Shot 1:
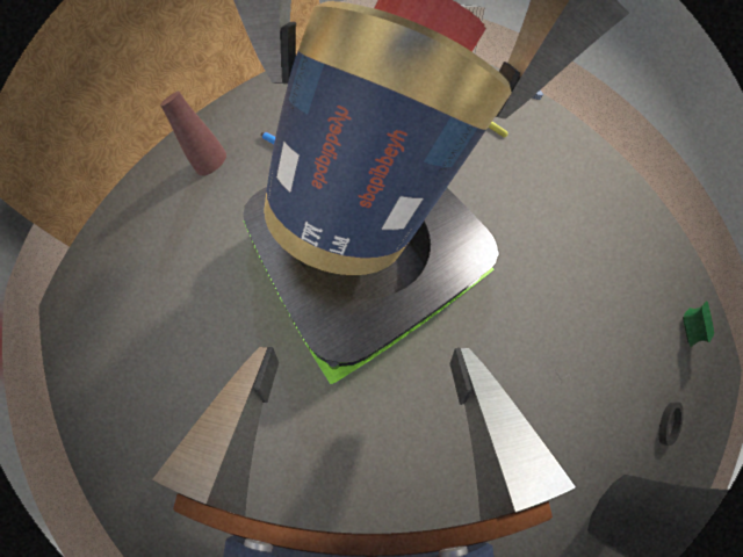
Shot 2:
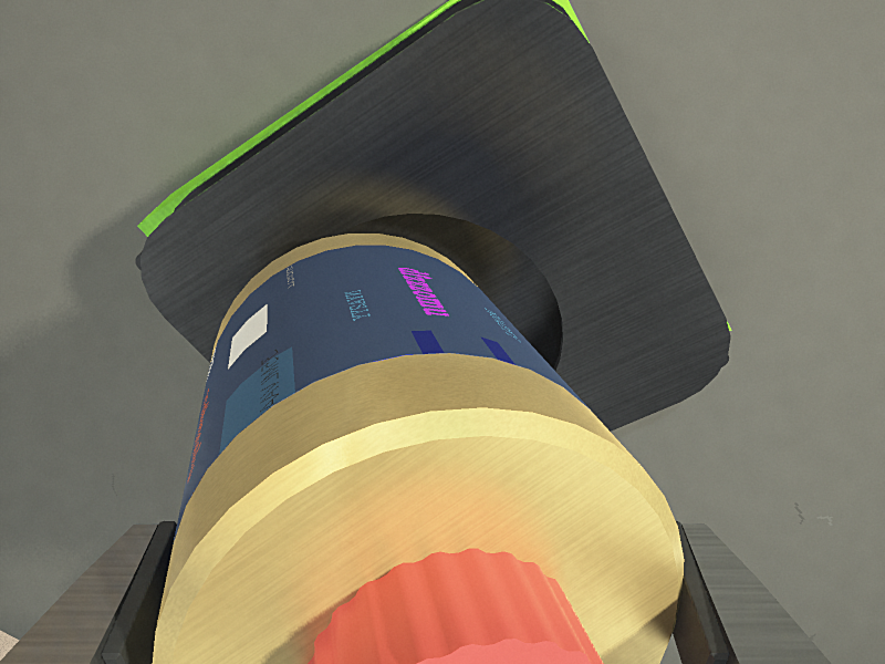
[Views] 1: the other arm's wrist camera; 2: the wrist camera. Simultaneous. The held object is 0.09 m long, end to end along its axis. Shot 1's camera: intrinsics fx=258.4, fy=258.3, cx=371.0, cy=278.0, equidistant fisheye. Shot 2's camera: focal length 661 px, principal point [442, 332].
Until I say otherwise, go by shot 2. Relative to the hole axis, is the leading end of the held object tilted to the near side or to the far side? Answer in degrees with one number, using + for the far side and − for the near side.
14

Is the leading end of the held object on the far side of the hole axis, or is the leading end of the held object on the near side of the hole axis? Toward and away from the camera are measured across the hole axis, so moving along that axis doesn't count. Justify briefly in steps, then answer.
Shot 2: leading end at [361, 369], hole at [422, 343]
Shot 1: leading end at [336, 218], hole at [364, 233]
Let g be the gap along the axis, d the offset away from shot 2's camera, and s the offset to the right in shot 2
s ≈ -12.4 mm
In shot 2 it looks 7.3 mm out along the axis: 0.57 g + 0.82 d + 0.06 s = 7.3
In shot 1 it looks 4.7 mm out along the axis: 0.58 g - 0.81 d - 0.05 s = 4.7
Solving: g = 10.5 mm, d = 2.5 mm
So: far side

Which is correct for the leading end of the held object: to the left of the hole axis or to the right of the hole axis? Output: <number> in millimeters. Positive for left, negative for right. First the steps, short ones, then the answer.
Leading end at [361, 369], hole at [422, 343]
Gap along the axis ≈ 10.4 mm
Pushed straight in, it lands at [367, 342]
Its miss has a component of 54.0 px left
Scale that way ≈ 4.35 px/mm
Offset = 54.0 / 4.35 = 12.4 mm
So: 12.4
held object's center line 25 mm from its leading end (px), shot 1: [356, 170]
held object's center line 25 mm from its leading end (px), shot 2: [377, 426]
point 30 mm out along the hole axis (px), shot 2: [412, 431]
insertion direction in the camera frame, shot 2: [0.04, -0.55, 0.83]
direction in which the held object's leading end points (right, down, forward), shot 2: [-0.23, -0.37, 0.90]
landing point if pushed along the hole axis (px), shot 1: [336, 233]

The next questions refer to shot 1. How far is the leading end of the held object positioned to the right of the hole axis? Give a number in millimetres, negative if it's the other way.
-12.7

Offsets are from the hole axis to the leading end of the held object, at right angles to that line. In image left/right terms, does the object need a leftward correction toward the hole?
No

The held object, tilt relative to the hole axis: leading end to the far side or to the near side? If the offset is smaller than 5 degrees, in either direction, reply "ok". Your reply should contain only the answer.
near side

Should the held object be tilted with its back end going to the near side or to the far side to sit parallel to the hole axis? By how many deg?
near side, 12 degrees
